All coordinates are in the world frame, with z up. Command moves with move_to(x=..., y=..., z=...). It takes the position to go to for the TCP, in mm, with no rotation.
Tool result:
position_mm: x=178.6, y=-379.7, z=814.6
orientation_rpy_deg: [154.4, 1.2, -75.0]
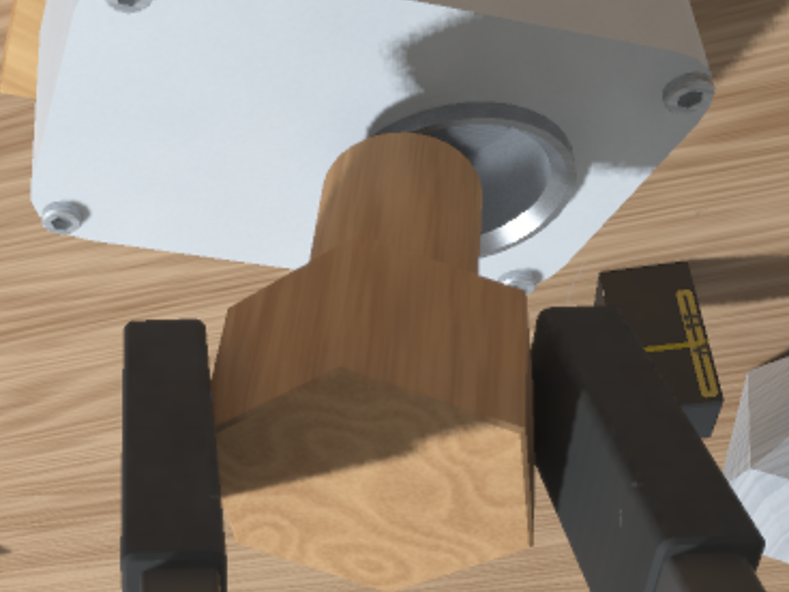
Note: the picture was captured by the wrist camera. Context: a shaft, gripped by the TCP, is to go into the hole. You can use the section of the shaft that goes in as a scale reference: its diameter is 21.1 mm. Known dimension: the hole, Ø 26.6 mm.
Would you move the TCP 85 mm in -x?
move_to(x=93.6, y=-379.7, z=814.6)
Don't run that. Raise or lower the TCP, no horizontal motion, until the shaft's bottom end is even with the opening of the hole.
move_to(x=178.6, y=-379.7, z=808.1)
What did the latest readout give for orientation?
[154.4, 1.2, -75.0]
